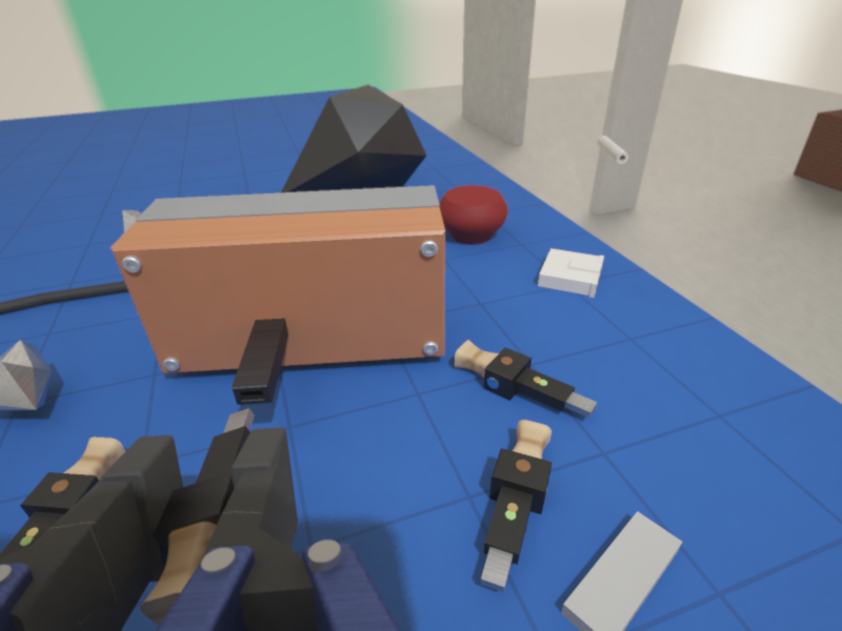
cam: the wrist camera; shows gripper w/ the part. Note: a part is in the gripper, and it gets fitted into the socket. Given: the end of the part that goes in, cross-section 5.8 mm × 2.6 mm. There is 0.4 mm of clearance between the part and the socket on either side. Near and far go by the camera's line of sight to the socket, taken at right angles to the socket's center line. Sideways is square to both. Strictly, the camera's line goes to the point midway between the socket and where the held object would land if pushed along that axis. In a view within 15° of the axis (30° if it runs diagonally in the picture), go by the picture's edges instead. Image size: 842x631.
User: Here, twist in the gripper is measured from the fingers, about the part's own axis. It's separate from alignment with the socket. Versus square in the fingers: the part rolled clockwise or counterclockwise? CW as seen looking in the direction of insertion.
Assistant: Counterclockwise
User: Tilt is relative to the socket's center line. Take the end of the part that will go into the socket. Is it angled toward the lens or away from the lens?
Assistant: Away from the lens
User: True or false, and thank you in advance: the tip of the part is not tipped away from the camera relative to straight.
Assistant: False
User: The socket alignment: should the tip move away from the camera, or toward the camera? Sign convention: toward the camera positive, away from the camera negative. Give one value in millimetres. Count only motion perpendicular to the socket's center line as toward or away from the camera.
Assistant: -7.5
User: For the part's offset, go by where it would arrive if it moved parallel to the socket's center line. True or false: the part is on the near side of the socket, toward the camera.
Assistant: True
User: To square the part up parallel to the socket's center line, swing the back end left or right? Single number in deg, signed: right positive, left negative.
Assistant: 1
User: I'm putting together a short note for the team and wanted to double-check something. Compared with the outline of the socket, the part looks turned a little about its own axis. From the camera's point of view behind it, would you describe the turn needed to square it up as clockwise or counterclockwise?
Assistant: Clockwise
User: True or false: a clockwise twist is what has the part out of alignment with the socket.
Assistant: False
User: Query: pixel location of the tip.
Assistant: x=242, y=414
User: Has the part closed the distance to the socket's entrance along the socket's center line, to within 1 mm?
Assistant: No
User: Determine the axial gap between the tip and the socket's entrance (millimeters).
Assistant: 15.0 mm
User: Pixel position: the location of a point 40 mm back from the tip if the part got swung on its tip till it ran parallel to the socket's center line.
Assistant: x=198, y=557
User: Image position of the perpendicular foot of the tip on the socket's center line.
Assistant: x=240, y=433
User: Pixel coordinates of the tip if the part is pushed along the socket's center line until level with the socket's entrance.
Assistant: x=253, y=377
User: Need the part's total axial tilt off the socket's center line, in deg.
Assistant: 4 degrees
